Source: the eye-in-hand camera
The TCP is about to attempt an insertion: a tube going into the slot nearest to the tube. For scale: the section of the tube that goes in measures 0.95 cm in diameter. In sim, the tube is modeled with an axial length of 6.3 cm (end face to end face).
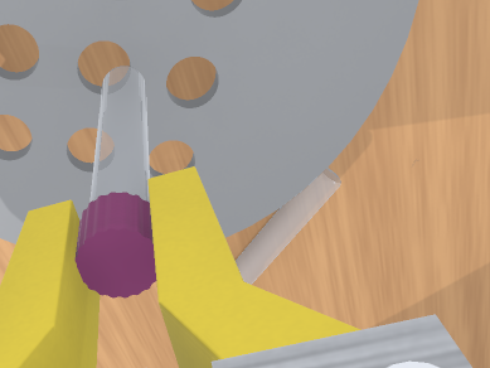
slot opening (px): (104, 68)
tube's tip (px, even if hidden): (124, 86)
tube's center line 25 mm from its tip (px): (122, 138)
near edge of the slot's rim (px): (102, 40)
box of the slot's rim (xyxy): [77, 40, 130, 94]
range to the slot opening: 14.3 cm
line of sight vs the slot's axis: 21°
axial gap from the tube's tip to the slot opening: 8.3 mm
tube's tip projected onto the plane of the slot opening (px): (122, 71)
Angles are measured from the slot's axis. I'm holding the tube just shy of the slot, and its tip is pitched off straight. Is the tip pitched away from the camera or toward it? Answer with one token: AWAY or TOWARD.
AWAY
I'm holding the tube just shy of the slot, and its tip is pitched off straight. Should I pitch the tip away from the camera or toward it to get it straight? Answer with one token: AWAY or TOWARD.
TOWARD
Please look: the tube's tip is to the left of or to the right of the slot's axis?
right
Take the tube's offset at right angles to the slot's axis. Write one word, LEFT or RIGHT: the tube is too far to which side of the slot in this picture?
RIGHT
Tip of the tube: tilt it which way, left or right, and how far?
3° to the left
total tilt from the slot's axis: 3°
